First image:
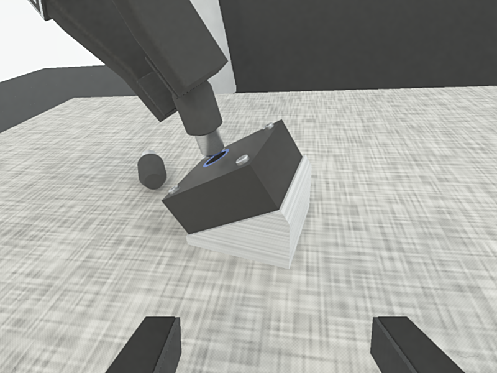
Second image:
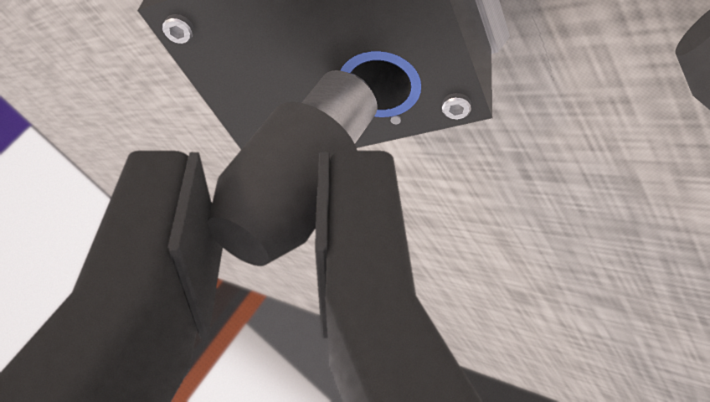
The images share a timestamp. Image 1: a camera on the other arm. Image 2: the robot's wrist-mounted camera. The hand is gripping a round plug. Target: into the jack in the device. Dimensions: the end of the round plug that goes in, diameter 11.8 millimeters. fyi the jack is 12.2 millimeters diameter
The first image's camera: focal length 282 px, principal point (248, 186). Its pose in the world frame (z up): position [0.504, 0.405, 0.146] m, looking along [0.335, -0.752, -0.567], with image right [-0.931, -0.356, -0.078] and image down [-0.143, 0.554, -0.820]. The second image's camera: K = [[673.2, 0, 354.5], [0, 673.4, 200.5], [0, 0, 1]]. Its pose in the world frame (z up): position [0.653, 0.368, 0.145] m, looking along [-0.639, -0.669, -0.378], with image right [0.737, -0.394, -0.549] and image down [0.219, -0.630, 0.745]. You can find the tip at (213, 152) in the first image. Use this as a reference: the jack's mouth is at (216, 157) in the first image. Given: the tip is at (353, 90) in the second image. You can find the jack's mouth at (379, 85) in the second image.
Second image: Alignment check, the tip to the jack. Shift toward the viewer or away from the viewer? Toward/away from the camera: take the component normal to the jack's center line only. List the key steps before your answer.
The second image: tip at (353, 90), jack at (379, 85)
The first image: tip at (213, 152), jack at (216, 157)
Let g be the gap along the axis, d the offset away from the second image's camera, and s the offset to the right in the second image
s ≈ -4.6 mm
In the second image it looks 1.6 mm out along the axis: 0.65 g + 0.76 d + 0.02 s = 1.6
In the first image it looks 2.9 mm out along the axis: 0.98 g + 0.07 d + 0.18 s = 2.9
Solving: g = 3.9 mm, d = -1.1 mm
=> away
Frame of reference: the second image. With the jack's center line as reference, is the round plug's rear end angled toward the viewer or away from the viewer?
away
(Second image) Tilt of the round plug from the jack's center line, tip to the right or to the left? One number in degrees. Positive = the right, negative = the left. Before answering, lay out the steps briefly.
Tip at (353, 90)
30 mm back along its center line: (264, 207)
If it were straight, that would be at (329, 216)
The difference has a component of 67.6 px to the left
At about 6.33 px/mm, that's 67.6 / 6.33 = 10.7 mm
Its rear end leans asin(10.7 / 30) = 21° that way, so its tip points to the right
=> 21
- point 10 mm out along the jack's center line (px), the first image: (204, 141)
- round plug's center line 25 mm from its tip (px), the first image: (196, 103)
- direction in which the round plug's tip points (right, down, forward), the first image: [0.23, 0.78, 0.58]
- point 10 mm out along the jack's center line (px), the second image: (373, 121)
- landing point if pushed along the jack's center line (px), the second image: (355, 77)
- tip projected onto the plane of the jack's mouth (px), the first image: (218, 158)
